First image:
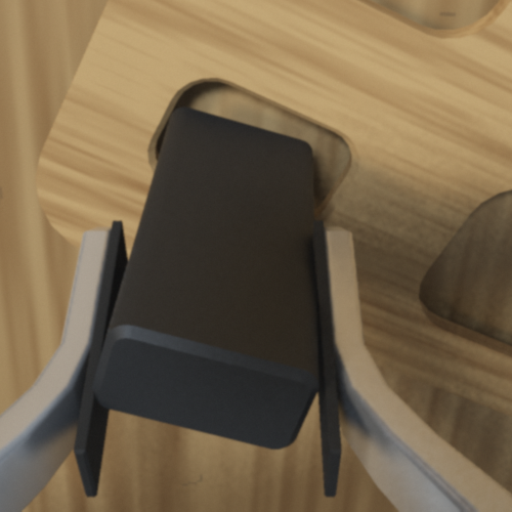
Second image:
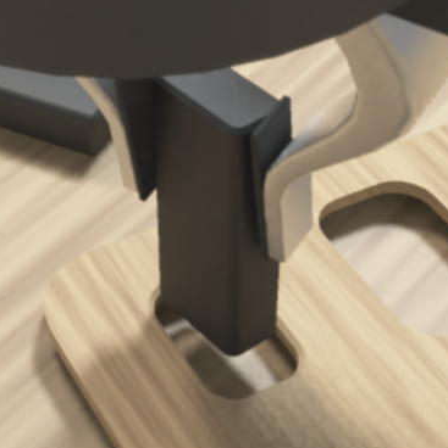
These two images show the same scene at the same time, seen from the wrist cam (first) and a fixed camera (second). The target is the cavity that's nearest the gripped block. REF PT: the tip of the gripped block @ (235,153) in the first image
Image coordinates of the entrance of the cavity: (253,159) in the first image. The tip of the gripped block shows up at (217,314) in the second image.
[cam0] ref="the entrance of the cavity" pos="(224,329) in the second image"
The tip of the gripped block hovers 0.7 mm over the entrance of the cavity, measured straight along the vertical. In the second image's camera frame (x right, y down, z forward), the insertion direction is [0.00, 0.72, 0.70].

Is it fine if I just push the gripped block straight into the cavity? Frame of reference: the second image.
No. Tilt the gripped block's back end 3 degrees toward the viewer, pivoting on its tip. Roll it 10 degrees clockwise, as seen from its back end. Move the gripped block 3 mm toward the viewer. Then slide it straight in.
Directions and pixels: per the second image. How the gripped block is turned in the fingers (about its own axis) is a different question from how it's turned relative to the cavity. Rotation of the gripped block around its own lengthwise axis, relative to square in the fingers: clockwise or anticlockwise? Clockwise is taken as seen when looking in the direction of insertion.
Clockwise
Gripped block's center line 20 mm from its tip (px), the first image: (225,229)
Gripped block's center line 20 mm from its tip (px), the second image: (217,231)
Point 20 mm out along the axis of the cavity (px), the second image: (229,250)
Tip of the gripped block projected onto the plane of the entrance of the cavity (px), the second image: (217,317)
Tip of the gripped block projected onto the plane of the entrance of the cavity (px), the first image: (235,151)
